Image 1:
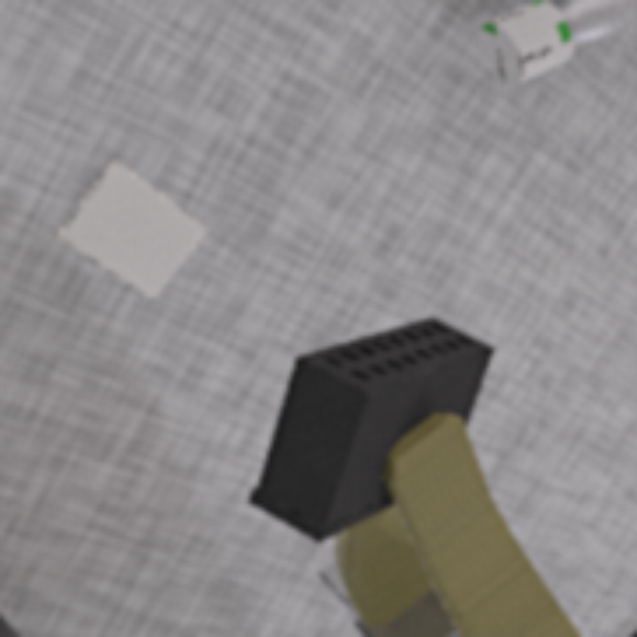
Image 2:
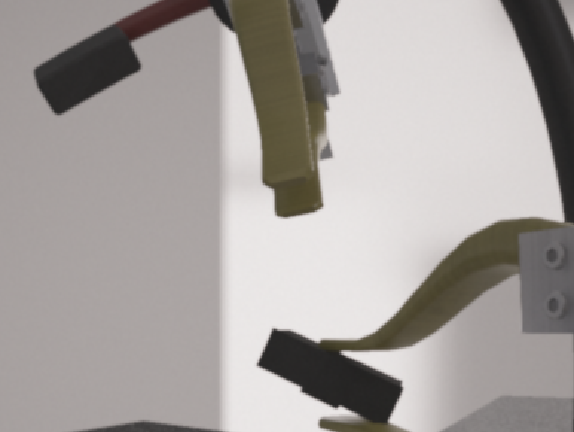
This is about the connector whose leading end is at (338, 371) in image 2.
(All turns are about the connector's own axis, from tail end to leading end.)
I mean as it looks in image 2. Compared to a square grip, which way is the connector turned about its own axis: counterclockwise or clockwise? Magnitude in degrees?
24° clockwise

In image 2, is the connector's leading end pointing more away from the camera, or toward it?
Away
